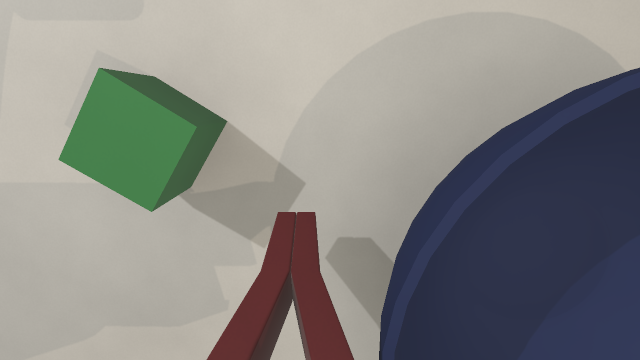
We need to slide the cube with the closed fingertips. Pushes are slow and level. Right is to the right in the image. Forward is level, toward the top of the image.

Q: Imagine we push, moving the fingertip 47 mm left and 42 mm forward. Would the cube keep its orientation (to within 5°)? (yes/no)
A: no
